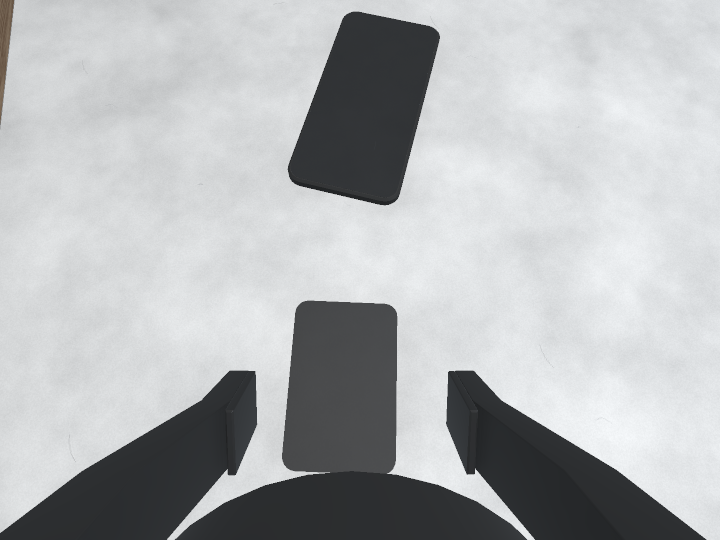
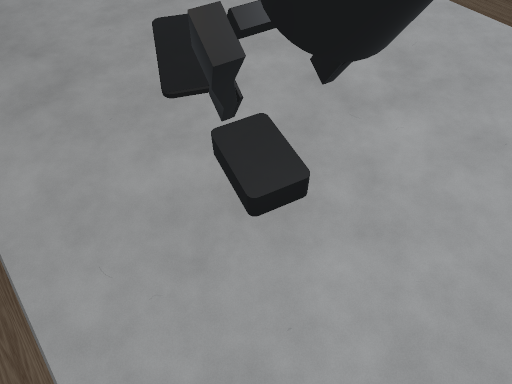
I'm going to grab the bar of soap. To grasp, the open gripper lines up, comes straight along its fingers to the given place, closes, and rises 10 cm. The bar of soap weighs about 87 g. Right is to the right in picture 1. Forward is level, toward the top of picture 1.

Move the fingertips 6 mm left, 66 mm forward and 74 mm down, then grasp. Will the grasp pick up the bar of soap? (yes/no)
no

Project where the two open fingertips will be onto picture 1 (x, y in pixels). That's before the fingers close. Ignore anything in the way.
(282, 284) and (400, 285)

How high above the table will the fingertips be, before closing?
21 mm
